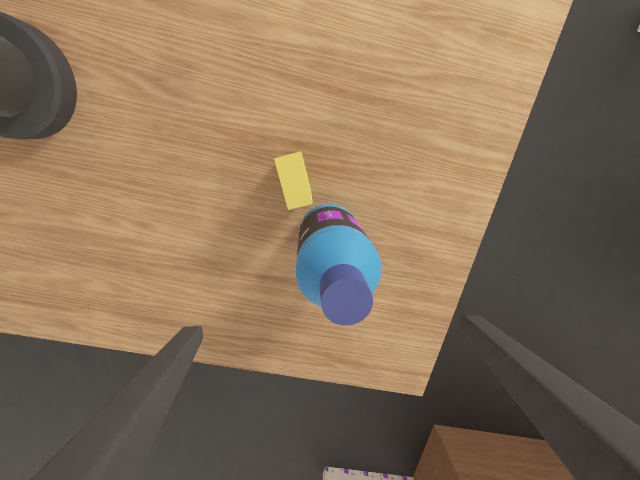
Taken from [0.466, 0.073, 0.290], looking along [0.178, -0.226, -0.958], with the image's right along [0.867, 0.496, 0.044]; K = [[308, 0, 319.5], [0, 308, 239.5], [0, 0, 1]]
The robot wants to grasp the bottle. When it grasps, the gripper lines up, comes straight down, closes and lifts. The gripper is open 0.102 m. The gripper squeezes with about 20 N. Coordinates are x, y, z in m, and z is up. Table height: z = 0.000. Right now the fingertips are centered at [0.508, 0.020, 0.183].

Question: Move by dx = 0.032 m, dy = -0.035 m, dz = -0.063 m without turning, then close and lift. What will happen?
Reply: The fingers miss it, and close on air.
